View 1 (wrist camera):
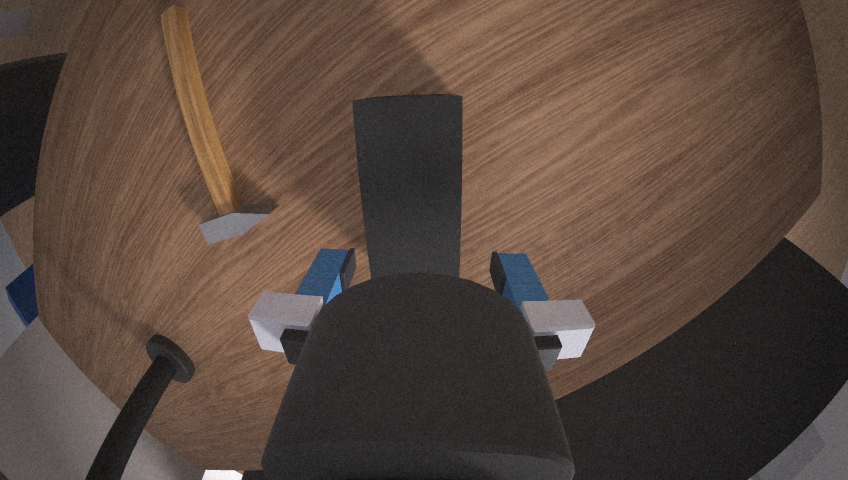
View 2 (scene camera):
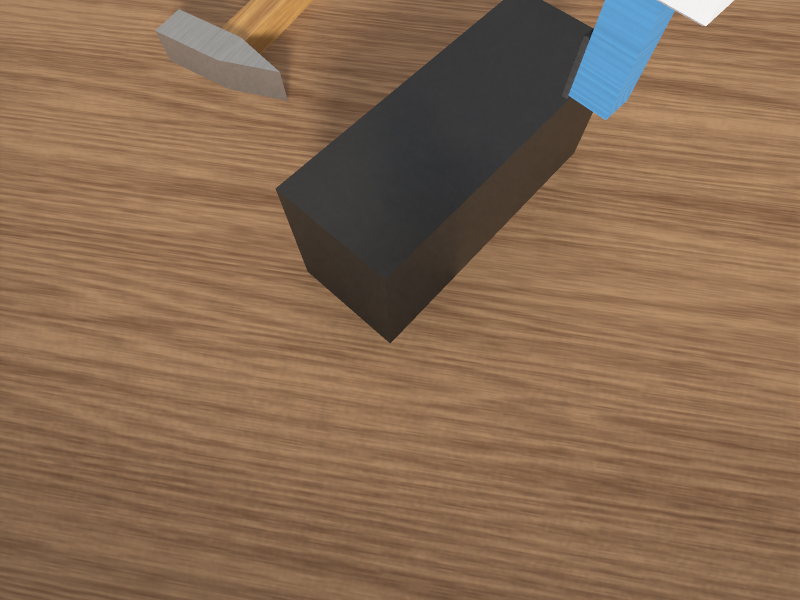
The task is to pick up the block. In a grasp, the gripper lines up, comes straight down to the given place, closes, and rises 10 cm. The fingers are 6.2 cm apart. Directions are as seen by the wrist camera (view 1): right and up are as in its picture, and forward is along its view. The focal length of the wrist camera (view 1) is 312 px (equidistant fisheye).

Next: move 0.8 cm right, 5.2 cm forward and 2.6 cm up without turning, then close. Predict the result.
A finger hits the block on the way in.

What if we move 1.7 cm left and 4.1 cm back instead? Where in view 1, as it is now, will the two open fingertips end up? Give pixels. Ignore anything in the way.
(284, 264) and (467, 270)

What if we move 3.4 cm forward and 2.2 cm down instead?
(369, 293) and (477, 295)

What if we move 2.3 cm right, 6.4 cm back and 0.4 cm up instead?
(389, 255) and (613, 259)

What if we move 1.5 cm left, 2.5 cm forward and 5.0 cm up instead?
(341, 164) and (453, 165)
